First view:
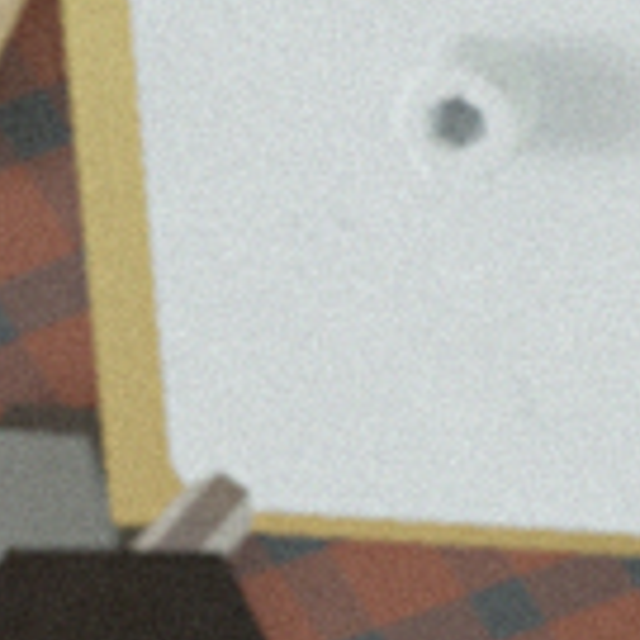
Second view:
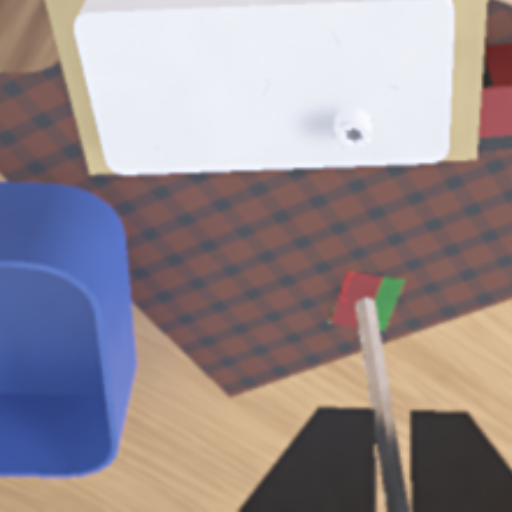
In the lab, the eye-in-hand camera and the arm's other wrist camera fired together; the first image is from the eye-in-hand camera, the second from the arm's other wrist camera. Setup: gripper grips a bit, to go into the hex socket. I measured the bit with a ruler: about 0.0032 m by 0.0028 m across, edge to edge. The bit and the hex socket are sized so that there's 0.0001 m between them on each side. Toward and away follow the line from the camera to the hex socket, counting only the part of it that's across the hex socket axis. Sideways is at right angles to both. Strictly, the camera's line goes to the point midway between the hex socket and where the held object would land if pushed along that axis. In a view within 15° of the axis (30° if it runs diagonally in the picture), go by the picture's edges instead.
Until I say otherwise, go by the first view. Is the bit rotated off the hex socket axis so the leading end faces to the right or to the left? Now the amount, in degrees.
7 degrees right

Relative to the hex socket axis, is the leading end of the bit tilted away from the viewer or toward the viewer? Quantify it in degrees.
1 degree away

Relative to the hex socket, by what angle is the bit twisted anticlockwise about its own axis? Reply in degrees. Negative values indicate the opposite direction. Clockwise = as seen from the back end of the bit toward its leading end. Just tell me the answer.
0

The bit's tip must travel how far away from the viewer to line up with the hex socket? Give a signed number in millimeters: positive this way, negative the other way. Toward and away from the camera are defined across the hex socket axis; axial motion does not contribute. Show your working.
The first view: leading end at (223, 500), hex socket at (458, 125)
The second view: leading end at (364, 303), hex socket at (352, 136)
Let g be the gap along the axis, d the offset away from the first view's camera, and s the offset to the right in the first view
s ≈ -0.9 mm
In the first view it looks 18.3 mm out along the axis: 0.52 g + 0.86 d = 18.3
In the second view it looks 24.9 mm out along the axis: 0.67 g - 0.65 d - 0.36 s = 24.9
Solving: g = 36.1 mm, d = -0.6 mm
Final answer: 0.6

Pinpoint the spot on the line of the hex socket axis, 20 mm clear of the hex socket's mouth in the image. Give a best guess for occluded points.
(349, 318)

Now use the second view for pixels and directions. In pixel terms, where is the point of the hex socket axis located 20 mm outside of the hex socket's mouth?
(357, 216)

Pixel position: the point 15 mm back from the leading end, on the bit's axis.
(380, 403)

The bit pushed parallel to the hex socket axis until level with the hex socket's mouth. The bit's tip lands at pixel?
(355, 139)

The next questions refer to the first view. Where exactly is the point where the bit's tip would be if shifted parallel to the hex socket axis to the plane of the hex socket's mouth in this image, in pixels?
(448, 110)
